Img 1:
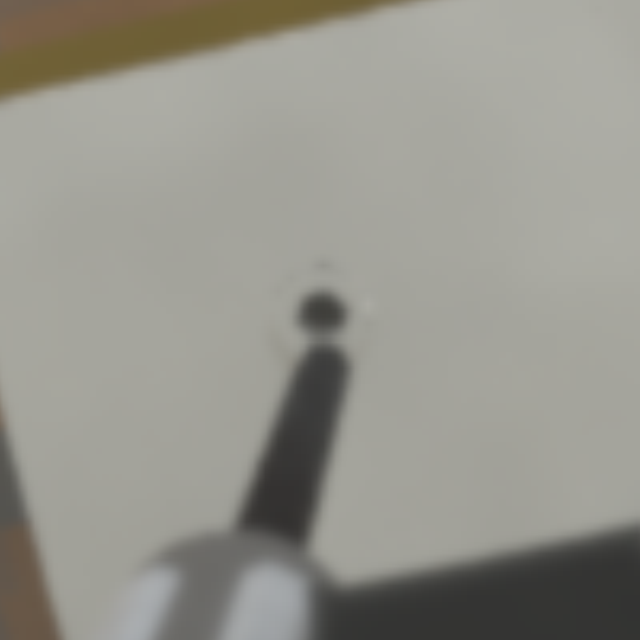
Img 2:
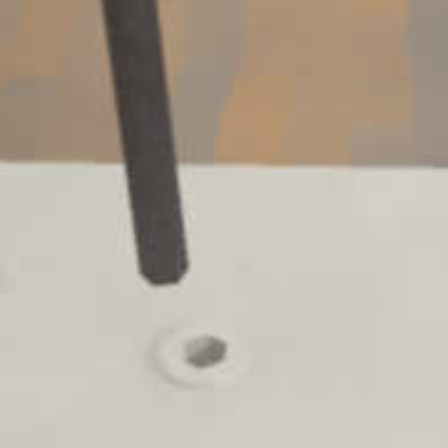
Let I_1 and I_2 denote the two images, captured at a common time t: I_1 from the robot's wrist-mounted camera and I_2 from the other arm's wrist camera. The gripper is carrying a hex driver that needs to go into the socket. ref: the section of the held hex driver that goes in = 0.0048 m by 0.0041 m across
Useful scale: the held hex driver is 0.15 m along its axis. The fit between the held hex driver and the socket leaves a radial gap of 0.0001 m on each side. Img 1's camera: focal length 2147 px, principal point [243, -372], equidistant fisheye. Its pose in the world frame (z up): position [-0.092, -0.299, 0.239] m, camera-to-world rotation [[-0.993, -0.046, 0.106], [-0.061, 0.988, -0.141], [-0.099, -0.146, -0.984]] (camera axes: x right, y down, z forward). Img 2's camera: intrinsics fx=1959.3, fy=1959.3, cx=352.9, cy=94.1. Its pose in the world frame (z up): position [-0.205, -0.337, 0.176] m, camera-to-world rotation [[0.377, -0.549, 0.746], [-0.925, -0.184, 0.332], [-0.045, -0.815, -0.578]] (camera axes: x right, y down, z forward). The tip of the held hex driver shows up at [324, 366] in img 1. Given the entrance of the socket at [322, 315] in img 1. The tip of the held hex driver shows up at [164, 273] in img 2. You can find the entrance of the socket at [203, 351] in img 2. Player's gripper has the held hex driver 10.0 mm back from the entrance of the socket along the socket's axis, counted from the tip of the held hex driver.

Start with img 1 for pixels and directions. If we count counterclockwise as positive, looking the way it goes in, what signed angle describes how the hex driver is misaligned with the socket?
-18°
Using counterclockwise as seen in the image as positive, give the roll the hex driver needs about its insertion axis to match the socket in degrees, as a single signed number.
18
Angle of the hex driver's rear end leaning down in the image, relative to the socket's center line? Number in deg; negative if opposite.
0
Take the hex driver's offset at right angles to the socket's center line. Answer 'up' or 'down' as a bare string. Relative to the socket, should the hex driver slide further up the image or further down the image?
up
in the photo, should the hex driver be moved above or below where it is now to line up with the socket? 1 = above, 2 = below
1
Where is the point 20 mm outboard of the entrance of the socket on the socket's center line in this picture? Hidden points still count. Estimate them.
[306, 357]
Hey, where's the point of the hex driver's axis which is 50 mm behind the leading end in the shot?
[278, 514]
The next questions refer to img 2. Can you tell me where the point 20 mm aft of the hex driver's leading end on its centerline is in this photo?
[142, 102]
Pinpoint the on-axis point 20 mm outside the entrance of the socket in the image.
[184, 190]
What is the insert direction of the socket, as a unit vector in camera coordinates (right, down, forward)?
[0.05, 0.81, 0.58]
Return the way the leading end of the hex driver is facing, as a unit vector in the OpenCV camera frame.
[0.04, 0.81, 0.58]
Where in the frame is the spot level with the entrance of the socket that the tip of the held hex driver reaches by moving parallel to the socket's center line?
[175, 351]
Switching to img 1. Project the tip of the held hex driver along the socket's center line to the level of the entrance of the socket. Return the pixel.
[331, 344]
